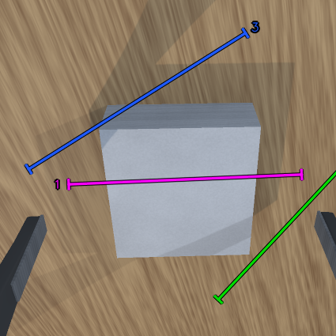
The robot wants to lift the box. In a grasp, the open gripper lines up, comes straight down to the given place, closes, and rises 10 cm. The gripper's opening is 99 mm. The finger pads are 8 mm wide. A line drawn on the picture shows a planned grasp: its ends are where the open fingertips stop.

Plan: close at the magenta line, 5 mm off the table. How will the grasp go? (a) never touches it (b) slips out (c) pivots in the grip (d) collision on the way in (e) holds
e
